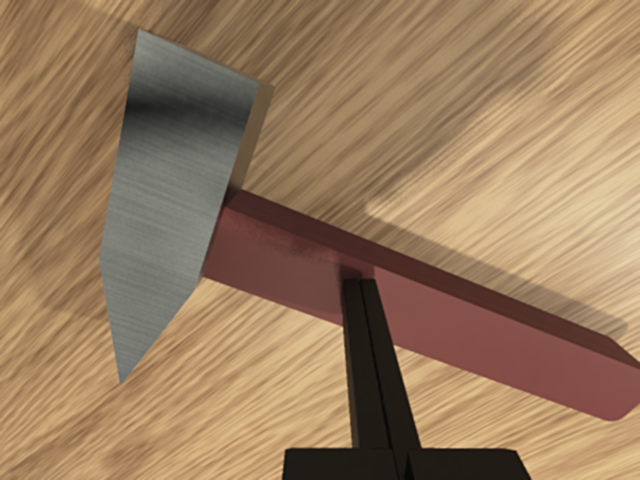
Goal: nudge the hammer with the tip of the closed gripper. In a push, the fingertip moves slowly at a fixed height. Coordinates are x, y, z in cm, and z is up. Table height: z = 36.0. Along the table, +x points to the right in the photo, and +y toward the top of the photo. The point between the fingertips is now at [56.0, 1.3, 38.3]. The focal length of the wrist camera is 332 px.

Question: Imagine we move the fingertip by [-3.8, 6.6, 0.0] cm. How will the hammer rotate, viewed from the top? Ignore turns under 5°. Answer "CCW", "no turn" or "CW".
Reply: CCW
